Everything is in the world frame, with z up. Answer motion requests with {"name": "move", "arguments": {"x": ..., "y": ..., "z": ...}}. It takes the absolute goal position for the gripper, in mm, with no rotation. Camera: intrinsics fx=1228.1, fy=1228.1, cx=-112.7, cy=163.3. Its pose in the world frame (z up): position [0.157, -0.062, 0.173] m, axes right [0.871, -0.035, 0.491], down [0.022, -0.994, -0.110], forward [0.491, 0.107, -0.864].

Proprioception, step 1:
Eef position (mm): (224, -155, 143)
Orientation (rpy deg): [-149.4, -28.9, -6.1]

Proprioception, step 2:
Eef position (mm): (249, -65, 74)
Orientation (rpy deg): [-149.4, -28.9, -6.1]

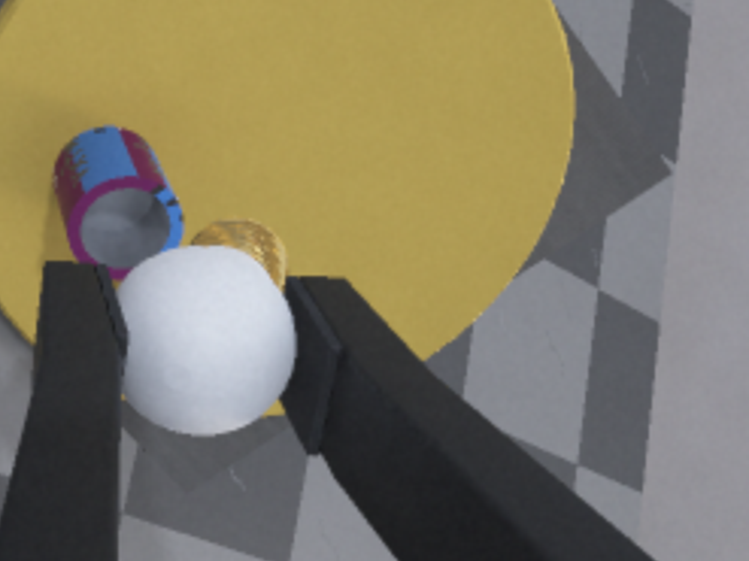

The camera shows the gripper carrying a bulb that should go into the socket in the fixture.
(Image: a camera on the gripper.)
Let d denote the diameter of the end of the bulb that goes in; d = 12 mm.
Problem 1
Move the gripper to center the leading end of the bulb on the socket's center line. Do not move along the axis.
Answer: {"name": "move", "arguments": {"x": 243, "y": -72, "z": 66}}

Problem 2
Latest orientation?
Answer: [-149.4, -28.9, -6.1]

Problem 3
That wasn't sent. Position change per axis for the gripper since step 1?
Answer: (25, 90, -69)

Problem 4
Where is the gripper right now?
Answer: (249, -65, 74)
